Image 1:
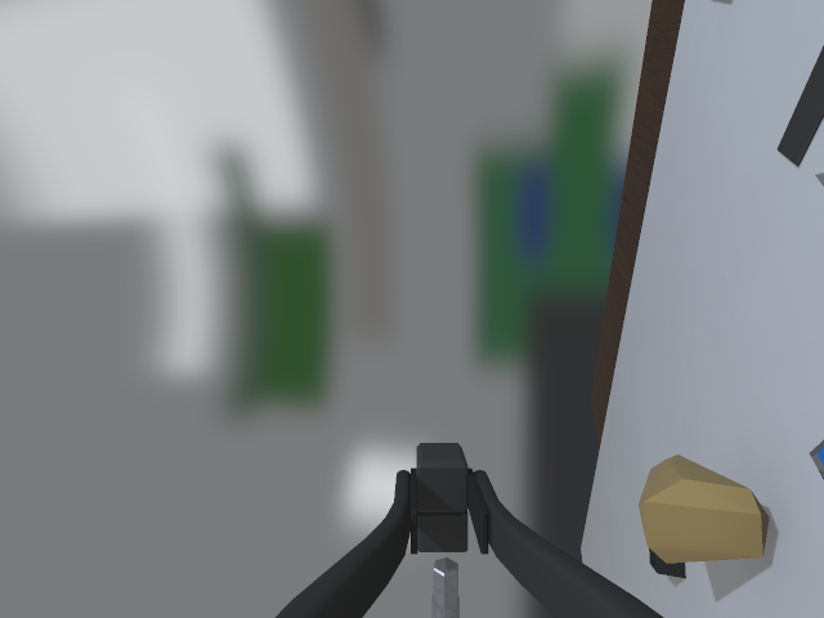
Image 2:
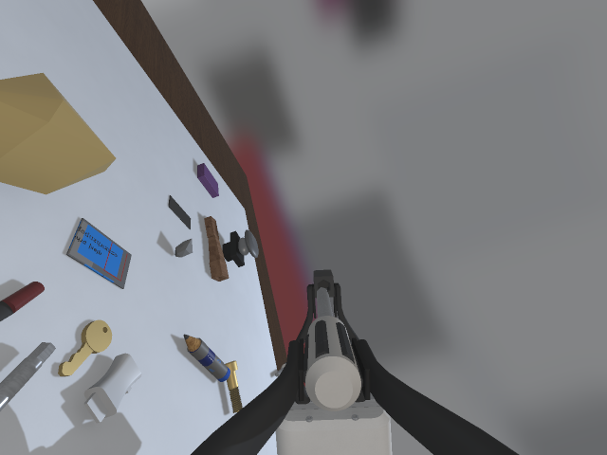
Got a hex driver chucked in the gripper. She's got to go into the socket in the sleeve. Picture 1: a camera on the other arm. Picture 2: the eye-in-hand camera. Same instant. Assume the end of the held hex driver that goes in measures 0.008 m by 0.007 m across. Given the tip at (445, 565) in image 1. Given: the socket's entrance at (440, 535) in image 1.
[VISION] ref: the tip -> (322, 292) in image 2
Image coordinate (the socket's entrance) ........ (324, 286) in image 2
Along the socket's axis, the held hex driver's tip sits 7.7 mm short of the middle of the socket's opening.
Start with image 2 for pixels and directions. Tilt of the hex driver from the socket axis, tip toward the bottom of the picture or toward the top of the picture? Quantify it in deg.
0°
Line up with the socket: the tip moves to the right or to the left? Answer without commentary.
Right
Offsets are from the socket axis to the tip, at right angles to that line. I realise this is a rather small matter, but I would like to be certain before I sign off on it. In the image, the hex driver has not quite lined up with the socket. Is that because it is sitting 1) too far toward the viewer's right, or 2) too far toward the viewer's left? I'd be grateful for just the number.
2
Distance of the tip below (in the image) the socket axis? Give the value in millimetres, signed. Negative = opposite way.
2.2
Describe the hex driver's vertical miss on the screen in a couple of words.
Too far down
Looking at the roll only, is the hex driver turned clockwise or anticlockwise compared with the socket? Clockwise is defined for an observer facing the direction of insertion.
Anticlockwise
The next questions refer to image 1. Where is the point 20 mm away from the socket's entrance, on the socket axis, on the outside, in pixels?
(440, 600)
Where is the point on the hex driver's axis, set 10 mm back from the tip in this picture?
(445, 598)
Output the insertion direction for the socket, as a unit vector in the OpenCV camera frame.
[0.00, -1.00, -0.03]
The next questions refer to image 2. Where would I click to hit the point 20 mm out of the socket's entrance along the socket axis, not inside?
(325, 294)
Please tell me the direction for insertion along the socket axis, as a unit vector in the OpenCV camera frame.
[0.04, -0.03, 1.00]
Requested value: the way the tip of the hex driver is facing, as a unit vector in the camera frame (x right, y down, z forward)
[0.04, -0.03, 1.00]
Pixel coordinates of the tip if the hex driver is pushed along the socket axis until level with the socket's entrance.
(322, 289)
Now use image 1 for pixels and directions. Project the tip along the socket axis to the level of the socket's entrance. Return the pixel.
(446, 539)
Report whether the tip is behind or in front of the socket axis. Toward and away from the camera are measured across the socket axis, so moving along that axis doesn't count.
In front
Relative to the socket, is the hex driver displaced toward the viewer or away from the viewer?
Toward the viewer
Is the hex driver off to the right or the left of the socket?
It's off to the right.
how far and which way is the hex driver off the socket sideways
1.6 mm right
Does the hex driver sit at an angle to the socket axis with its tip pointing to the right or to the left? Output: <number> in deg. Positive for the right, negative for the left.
0
